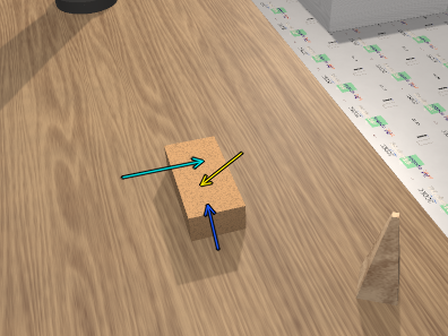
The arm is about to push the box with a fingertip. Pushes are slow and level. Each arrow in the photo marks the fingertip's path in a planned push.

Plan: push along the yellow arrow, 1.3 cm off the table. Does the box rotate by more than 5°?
Yes
